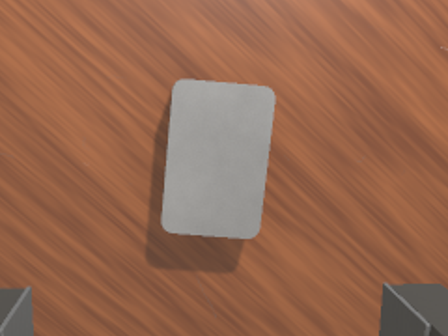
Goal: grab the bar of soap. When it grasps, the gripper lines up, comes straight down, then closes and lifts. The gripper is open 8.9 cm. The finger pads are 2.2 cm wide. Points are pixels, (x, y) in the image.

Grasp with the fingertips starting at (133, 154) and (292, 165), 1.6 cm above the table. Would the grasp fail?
No
